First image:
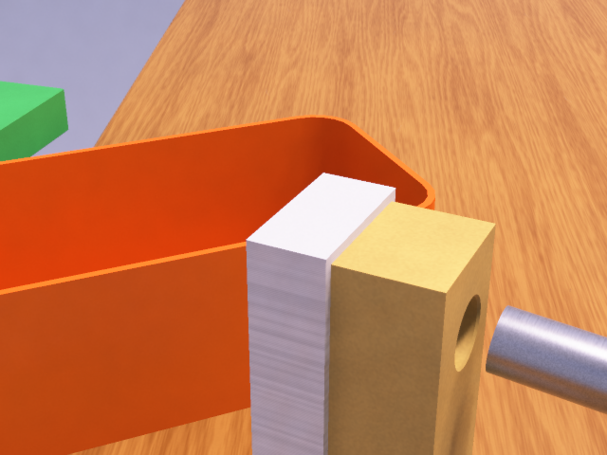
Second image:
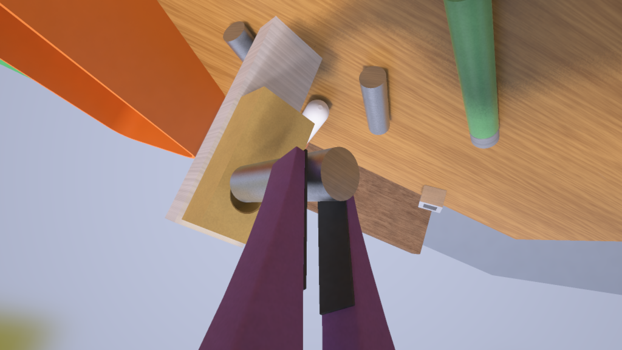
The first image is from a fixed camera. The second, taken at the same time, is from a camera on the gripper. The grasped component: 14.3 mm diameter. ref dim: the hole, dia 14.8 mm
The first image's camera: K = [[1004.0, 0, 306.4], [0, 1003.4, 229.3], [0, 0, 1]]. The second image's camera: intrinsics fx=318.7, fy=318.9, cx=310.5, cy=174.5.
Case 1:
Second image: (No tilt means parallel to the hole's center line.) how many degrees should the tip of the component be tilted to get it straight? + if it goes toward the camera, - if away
-2°

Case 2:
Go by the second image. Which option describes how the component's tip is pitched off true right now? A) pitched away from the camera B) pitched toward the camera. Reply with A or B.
B

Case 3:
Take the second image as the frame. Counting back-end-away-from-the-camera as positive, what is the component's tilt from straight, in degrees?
2 degrees

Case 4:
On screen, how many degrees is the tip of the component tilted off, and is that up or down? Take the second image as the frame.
4°, down

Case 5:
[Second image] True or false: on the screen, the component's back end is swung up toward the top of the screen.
True

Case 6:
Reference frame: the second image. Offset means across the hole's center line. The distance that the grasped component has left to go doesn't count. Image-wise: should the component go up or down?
Down

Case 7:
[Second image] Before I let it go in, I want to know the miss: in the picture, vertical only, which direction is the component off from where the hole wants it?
Up

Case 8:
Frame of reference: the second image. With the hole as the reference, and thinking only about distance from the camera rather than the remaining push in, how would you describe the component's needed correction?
Further from the camera

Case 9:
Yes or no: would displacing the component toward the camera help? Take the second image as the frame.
No

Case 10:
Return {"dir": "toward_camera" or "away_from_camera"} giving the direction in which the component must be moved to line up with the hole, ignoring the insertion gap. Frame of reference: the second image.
{"dir": "away_from_camera"}
